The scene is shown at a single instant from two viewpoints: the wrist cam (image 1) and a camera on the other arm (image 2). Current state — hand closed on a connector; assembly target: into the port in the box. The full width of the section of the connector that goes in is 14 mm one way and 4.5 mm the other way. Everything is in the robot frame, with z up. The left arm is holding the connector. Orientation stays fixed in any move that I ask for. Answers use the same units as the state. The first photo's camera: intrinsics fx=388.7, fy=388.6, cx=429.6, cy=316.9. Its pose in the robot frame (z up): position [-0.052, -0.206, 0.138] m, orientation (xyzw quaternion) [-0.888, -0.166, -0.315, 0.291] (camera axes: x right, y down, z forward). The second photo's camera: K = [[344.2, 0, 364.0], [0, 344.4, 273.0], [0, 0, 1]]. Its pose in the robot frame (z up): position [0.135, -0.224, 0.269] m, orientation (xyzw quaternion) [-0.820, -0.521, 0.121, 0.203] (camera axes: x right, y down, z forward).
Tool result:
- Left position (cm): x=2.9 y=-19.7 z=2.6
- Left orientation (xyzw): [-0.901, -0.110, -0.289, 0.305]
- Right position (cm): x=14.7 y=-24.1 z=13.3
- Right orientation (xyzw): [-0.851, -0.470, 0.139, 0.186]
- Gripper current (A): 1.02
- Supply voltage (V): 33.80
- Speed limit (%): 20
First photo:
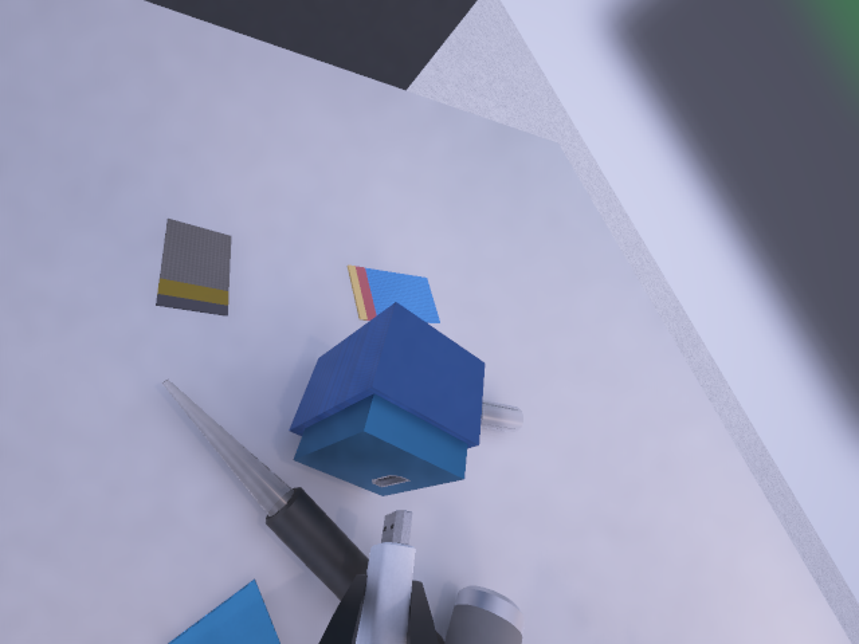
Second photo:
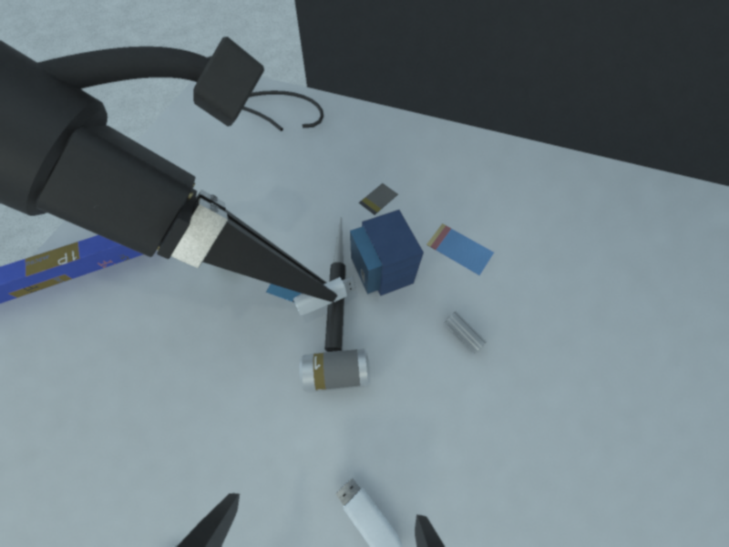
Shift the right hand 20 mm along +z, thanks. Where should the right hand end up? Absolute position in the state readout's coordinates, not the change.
x=14.7 y=-24.1 z=15.3
